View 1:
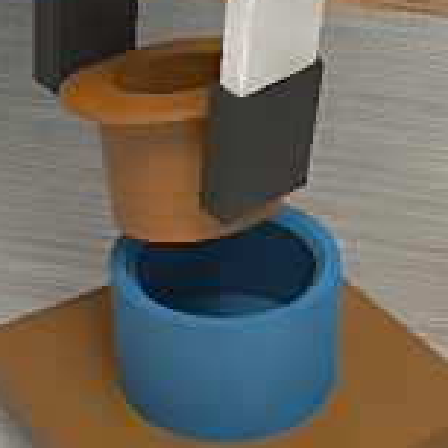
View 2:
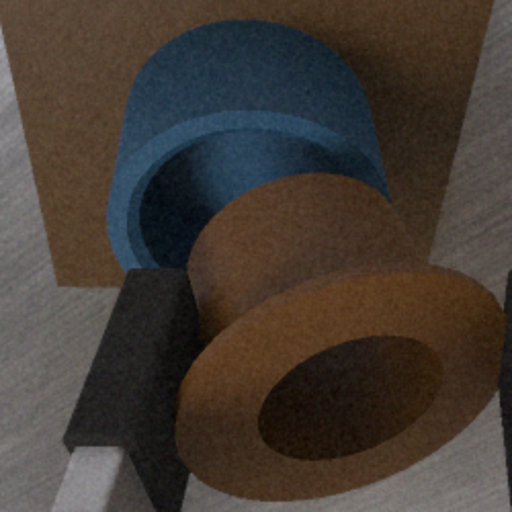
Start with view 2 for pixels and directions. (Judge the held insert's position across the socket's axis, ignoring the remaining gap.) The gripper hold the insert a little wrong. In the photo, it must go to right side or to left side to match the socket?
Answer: Left side

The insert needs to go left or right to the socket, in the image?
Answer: Left

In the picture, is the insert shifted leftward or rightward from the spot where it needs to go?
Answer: It's shifted rightward.

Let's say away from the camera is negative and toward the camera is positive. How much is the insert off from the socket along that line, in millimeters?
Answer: +1.5 mm

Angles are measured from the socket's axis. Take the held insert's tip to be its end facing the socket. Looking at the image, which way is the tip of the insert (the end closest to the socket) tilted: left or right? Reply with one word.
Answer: left
